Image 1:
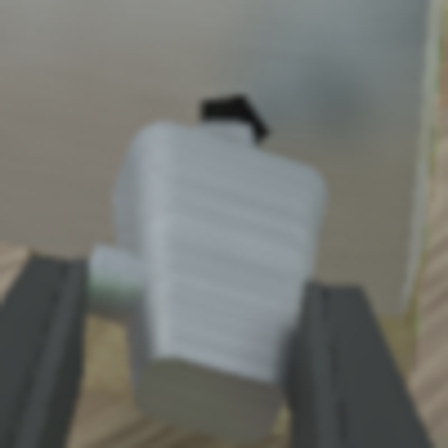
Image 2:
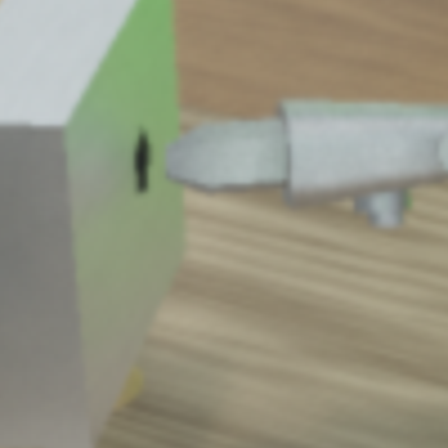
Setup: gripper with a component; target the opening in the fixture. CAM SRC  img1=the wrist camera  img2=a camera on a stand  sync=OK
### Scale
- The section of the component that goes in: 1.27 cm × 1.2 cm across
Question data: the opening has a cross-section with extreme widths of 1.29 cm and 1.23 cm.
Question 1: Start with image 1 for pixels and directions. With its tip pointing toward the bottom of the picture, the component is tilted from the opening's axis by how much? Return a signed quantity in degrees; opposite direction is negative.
-1
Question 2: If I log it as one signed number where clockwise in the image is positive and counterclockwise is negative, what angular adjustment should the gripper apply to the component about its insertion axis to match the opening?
-18°
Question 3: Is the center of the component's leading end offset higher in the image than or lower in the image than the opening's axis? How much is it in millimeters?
0 mm
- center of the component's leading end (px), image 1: [223, 137]
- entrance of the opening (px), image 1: [231, 127]
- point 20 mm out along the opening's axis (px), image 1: [191, 175]
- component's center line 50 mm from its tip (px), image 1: [213, 305]
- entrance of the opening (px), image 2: [142, 162]
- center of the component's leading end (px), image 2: [165, 163]
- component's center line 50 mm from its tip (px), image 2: [437, 143]
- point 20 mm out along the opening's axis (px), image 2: [249, 166]
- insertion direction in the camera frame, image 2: [-0.97, -0.08, 0.21]
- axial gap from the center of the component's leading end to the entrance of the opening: 4 mm
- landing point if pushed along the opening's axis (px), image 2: [142, 162]
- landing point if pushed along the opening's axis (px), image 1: [231, 127]
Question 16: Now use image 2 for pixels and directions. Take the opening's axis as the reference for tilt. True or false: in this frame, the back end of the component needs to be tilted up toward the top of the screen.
False
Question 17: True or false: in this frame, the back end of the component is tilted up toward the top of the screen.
True
